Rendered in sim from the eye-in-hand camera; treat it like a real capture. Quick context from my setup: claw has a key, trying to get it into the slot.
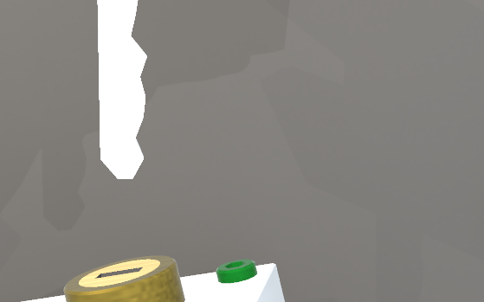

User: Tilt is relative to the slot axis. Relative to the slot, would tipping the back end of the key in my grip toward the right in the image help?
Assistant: No
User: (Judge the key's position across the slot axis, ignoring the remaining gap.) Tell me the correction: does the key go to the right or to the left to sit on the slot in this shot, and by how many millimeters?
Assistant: To the left, 4.2 millimeters
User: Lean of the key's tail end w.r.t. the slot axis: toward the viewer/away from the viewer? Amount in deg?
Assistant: toward, 5°
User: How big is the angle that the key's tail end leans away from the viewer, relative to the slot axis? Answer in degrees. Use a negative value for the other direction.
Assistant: -5
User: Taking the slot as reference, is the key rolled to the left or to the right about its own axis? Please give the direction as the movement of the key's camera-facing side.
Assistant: right
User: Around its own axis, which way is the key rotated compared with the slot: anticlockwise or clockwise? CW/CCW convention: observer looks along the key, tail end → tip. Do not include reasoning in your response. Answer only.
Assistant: anticlockwise
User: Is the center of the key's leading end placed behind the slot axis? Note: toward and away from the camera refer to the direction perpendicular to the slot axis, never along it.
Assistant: no
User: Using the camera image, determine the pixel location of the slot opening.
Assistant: x=119, y=272
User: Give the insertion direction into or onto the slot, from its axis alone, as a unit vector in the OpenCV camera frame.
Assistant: [0.23, 0.97, -0.04]
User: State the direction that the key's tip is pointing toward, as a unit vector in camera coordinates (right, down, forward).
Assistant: [0.02, 1.00, 0.03]
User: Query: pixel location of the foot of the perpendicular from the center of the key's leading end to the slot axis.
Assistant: x=97, y=178
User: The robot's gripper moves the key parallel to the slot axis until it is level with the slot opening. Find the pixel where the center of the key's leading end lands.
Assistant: x=148, y=277
